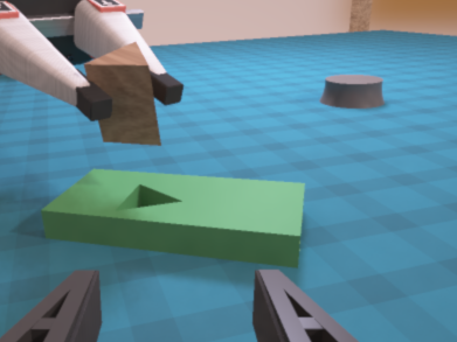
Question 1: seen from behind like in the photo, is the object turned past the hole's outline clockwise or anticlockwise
clockwise
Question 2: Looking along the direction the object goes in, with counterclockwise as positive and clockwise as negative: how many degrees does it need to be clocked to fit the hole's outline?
30°
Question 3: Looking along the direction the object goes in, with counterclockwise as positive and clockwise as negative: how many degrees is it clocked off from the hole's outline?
-30°
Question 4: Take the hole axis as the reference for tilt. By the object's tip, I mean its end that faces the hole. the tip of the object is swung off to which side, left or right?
right
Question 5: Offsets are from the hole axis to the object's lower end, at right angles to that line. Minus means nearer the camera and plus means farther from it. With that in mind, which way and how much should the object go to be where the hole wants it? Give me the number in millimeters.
-17 mm
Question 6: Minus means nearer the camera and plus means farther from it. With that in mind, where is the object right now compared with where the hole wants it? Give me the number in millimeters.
+17 mm
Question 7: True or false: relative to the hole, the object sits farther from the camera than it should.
True
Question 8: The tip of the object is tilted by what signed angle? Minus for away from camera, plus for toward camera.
-15°
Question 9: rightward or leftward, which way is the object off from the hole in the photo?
leftward
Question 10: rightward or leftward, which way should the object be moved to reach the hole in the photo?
rightward
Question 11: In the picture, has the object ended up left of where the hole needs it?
Yes
